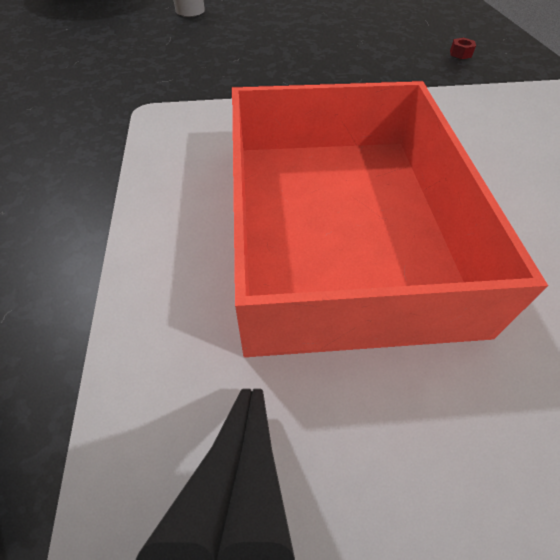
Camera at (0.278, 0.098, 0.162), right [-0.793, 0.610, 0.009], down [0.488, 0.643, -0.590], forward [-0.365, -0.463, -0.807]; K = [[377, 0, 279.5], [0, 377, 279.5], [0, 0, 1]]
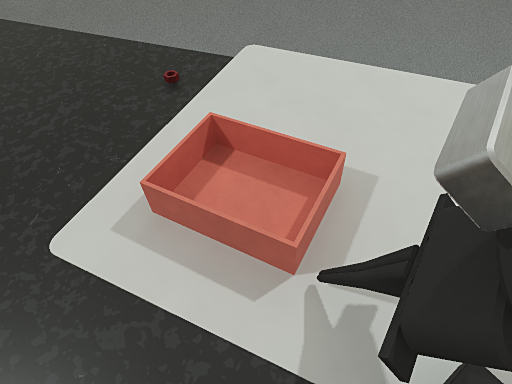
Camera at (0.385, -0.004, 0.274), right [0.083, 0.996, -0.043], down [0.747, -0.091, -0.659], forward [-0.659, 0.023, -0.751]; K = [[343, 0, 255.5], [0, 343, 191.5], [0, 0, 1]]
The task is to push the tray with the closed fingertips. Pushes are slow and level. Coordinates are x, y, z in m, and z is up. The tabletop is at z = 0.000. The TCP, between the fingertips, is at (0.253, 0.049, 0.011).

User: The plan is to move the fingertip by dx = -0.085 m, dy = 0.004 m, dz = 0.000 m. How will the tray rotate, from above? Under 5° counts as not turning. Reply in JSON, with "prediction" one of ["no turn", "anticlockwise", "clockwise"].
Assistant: {"prediction": "anticlockwise"}
